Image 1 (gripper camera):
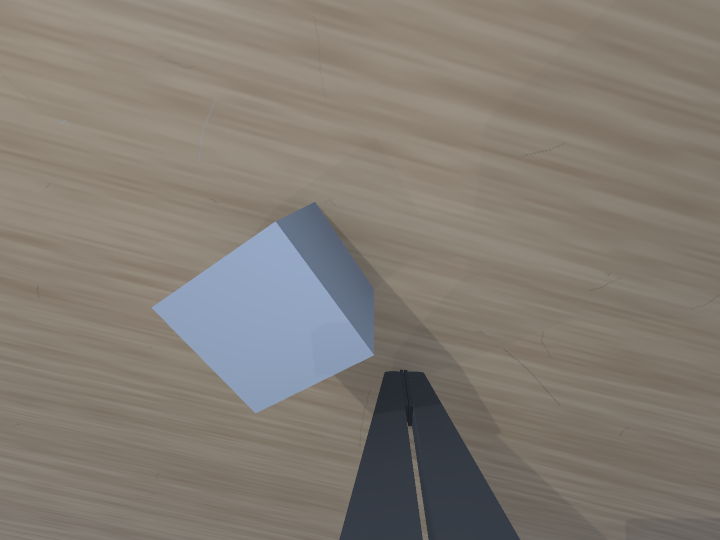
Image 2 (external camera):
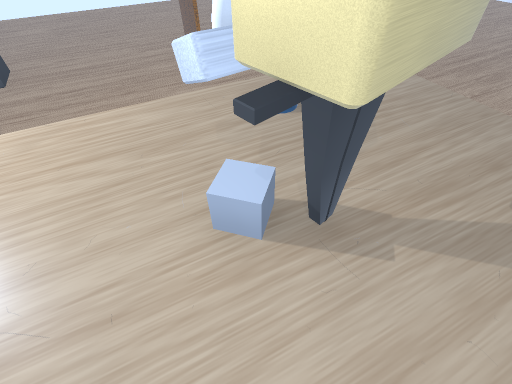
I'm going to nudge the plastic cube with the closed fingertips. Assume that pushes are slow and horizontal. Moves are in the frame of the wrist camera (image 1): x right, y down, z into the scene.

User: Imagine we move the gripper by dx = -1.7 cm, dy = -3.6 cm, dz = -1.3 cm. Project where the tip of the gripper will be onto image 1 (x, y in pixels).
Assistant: (357, 282)

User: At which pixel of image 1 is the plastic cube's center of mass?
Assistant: (288, 296)

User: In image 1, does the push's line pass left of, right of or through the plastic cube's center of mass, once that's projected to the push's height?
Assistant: Right of it

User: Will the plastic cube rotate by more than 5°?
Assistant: Yes.
